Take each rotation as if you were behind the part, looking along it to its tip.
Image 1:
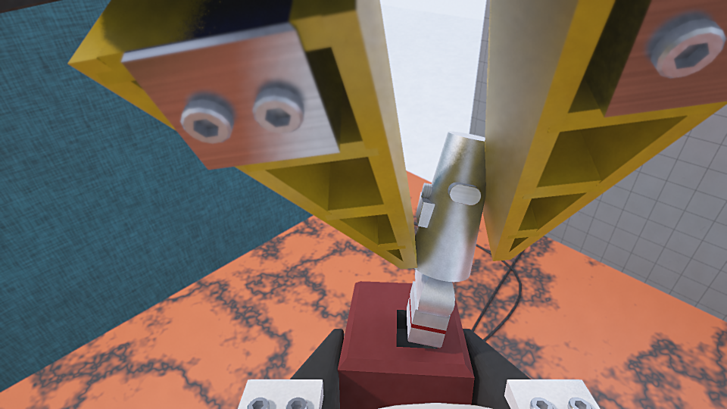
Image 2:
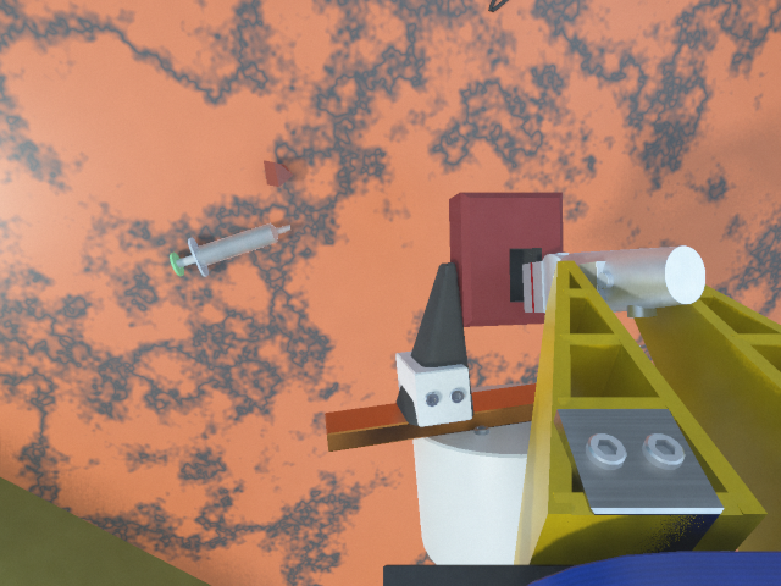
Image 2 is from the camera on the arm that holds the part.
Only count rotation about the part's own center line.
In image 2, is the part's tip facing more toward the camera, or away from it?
Away
